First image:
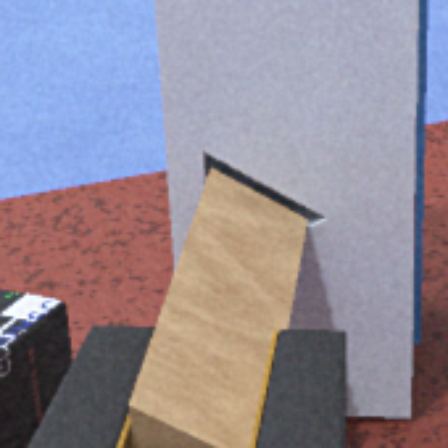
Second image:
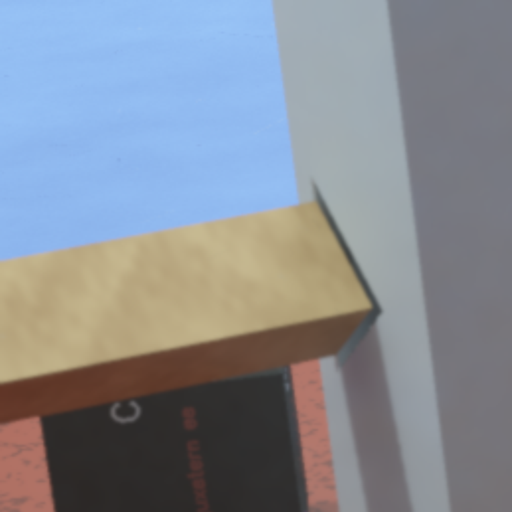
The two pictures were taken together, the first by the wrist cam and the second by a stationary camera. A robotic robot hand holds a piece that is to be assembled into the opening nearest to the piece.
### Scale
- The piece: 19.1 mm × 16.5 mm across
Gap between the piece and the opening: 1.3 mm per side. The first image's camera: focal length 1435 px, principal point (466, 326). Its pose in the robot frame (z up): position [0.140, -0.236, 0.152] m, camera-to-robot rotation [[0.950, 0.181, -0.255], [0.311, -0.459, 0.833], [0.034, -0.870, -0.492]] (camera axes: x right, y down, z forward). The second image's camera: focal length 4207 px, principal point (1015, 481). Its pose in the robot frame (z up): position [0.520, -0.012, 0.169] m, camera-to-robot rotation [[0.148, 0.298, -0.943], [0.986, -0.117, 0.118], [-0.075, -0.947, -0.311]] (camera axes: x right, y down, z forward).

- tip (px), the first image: (245, 218)
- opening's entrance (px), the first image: (247, 216)
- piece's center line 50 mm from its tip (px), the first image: (205, 364)
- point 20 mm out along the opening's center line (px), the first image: (233, 268)
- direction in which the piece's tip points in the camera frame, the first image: [-0.02, -0.49, 0.87]
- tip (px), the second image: (341, 288)
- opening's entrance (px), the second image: (343, 286)
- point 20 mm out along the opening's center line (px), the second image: (178, 319)
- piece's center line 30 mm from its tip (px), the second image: (92, 337)
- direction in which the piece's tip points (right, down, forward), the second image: [0.88, -0.21, 0.42]
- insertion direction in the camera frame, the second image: [0.88, -0.21, 0.42]
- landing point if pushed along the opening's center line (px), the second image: (342, 287)
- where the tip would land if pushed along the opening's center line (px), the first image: (245, 217)
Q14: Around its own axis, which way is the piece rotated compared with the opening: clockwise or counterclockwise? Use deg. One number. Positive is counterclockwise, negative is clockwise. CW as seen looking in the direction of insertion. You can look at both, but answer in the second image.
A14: 0.0
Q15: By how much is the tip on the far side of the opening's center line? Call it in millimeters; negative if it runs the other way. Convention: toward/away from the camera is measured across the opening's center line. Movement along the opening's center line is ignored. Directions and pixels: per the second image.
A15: 0
